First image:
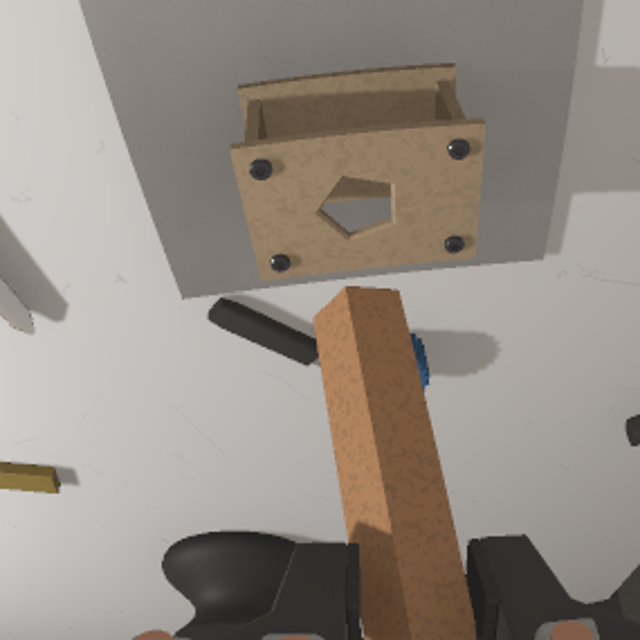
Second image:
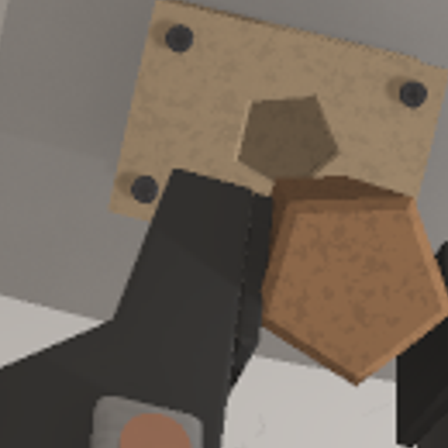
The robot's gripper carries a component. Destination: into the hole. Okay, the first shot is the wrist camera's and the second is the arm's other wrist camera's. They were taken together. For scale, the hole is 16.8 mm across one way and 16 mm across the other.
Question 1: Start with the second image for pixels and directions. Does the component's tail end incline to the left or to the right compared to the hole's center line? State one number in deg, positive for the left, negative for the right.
2

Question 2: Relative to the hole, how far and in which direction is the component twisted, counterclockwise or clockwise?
It's twisted 3° clockwise.

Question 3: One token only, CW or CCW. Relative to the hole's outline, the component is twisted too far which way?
CW

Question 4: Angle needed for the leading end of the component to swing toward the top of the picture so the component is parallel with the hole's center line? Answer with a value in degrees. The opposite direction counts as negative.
9

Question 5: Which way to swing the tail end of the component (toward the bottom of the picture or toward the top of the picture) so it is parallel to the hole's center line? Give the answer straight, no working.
Down

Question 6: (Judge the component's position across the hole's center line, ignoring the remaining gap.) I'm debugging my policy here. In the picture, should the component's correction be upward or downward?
Upward

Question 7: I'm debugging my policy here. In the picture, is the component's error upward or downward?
Downward

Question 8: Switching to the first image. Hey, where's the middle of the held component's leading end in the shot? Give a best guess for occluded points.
[358, 307]

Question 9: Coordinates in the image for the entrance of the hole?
[359, 208]

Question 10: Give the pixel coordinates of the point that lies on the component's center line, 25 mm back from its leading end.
[385, 439]

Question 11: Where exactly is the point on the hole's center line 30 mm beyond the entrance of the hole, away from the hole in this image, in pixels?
[374, 308]

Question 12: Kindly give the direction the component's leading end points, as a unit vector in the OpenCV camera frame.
[-0.15, -0.87, 0.48]

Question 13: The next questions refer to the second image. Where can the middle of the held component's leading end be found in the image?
[311, 224]

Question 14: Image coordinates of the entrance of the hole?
[285, 141]

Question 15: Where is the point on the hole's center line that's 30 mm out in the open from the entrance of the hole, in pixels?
[297, 174]

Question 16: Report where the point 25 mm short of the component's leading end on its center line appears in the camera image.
[324, 242]

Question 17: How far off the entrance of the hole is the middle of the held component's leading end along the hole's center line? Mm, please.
35 mm

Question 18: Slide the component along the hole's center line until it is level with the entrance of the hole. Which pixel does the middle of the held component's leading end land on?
[294, 176]

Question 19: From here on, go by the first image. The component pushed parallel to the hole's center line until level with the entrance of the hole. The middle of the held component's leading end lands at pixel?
[343, 189]
